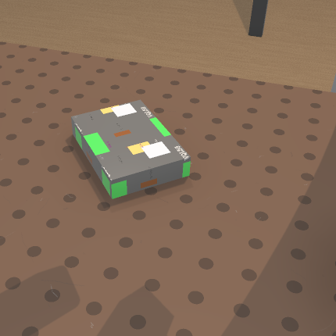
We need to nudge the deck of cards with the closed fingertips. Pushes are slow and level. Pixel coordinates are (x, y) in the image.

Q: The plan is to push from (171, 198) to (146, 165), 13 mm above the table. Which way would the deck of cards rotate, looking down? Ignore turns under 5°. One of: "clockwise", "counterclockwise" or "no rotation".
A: no rotation
